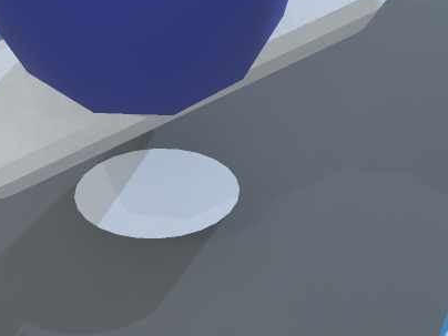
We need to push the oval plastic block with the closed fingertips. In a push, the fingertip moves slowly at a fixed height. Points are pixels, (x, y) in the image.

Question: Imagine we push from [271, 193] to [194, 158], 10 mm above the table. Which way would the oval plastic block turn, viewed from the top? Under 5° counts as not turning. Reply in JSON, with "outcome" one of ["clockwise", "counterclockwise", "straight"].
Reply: {"outcome": "counterclockwise"}
